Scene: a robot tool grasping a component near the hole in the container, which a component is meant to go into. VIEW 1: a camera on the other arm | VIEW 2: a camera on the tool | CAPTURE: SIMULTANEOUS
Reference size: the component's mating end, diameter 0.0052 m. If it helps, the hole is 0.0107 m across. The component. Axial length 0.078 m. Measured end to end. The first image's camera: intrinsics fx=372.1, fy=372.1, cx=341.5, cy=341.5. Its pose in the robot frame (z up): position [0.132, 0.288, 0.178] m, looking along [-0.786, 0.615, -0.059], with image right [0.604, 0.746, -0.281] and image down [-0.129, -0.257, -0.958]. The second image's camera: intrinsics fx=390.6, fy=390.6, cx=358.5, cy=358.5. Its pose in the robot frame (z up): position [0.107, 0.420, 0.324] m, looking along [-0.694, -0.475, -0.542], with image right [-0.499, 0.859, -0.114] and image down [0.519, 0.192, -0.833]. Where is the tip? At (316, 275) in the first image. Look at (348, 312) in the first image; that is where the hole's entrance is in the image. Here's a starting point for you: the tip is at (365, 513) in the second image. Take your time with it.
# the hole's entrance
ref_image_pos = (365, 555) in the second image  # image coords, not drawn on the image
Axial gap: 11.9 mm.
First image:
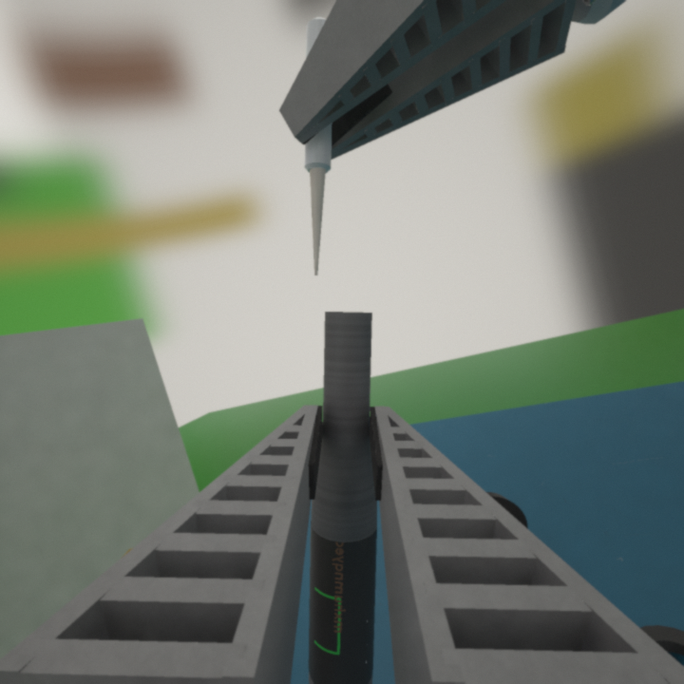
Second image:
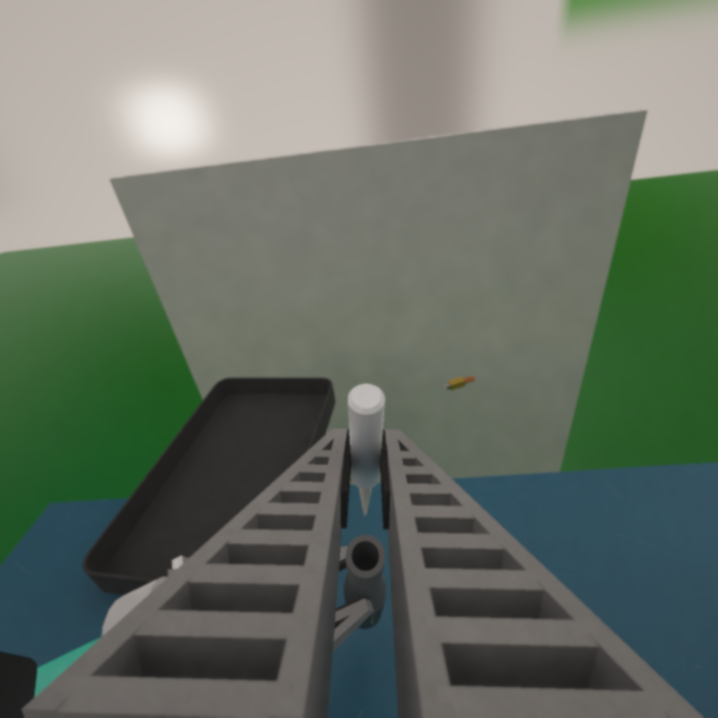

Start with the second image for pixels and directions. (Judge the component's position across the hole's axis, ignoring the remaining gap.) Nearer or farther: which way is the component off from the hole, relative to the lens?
Farther
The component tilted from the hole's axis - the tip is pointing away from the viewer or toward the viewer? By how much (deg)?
0 degrees
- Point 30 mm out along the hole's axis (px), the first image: (350, 216)
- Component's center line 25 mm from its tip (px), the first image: (317, 197)
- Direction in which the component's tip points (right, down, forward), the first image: [-0.02, 1.00, 0.07]
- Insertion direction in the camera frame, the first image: [-0.02, 1.00, 0.07]
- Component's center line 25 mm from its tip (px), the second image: (365, 487)
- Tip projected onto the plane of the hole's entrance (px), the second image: (364, 524)
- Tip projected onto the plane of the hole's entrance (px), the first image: (315, 311)
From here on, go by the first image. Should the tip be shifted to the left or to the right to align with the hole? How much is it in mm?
10.7 mm right
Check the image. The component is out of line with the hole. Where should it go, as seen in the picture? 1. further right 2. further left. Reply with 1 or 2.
1
